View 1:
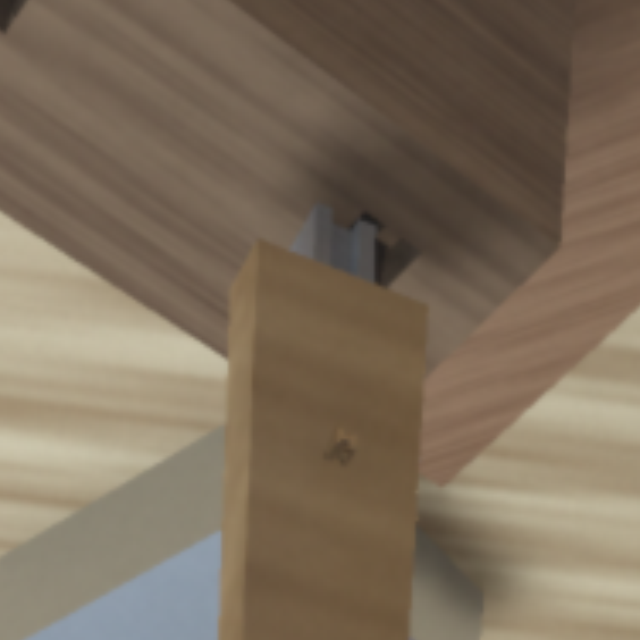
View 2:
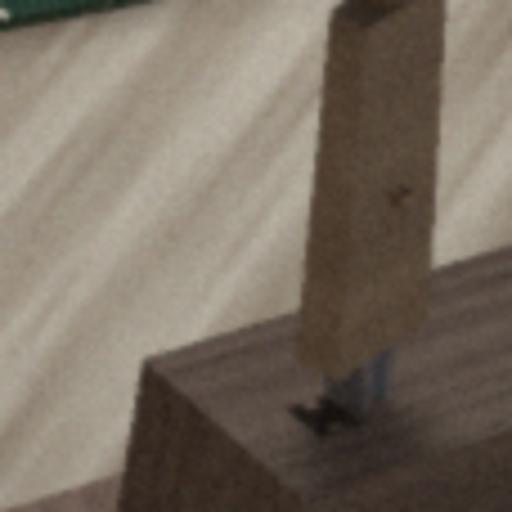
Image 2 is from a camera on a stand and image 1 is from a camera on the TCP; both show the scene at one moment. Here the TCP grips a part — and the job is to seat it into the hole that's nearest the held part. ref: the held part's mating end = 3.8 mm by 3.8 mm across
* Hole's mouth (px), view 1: (371, 254)
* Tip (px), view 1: (332, 235)
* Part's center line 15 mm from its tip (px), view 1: (324, 421)
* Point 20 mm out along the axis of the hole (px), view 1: (339, 479)
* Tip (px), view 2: (357, 396)
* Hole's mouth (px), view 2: (324, 415)
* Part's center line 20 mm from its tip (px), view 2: (375, 173)
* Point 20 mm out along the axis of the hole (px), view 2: (369, 189)
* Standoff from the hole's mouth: 1.0 mm
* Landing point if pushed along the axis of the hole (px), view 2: (355, 407)
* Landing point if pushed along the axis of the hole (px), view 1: (334, 225)
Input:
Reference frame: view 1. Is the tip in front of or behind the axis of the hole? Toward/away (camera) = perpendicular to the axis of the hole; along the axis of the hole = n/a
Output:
In front
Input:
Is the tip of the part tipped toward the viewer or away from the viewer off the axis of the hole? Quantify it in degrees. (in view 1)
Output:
5° toward
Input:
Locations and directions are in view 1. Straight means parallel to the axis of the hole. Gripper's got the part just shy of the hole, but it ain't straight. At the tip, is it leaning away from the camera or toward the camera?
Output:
Toward
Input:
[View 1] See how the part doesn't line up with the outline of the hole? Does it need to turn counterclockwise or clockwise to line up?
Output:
clockwise
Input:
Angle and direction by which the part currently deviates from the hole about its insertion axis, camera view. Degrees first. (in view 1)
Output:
11° counterclockwise
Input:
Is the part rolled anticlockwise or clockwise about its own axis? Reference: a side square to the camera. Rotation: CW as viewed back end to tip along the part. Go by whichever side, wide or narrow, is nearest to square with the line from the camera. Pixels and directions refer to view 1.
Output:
Clockwise
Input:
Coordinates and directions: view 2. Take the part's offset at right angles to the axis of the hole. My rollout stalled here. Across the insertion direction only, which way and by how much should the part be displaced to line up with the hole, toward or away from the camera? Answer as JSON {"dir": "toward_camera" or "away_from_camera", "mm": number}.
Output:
{"dir": "toward_camera", "mm": 1.9}
